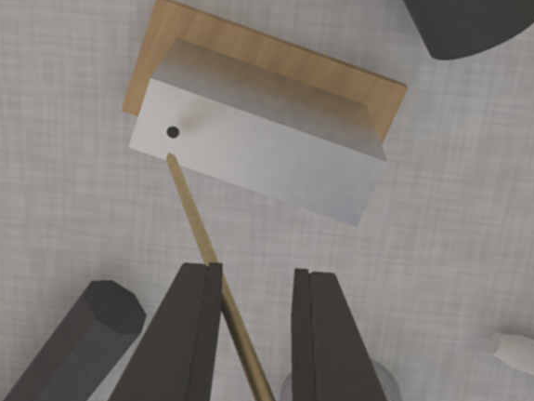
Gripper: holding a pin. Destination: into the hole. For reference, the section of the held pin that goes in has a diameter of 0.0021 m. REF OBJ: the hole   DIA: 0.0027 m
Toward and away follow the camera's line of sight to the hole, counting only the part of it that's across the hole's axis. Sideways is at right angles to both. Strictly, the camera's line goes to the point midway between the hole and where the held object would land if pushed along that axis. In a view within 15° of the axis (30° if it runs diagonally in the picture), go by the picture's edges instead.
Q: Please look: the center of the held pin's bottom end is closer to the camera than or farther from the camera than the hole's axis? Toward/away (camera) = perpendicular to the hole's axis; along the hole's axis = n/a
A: farther

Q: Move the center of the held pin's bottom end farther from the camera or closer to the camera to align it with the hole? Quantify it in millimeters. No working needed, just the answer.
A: 1.9 mm closer

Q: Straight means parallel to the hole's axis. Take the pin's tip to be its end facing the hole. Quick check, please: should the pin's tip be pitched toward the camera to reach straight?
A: Yes

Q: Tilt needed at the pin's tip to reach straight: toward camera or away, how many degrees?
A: Toward, 7°

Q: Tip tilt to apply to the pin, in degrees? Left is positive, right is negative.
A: -16°

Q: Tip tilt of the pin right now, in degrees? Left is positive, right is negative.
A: +16°
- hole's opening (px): (172, 132)
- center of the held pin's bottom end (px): (168, 153)
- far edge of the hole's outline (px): (170, 137)
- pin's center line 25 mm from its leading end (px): (191, 210)
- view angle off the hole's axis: 23 deg
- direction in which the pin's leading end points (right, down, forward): [-0.22, -0.32, 0.92]
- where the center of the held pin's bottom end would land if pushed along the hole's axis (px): (173, 141)
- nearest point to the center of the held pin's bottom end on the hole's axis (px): (168, 143)
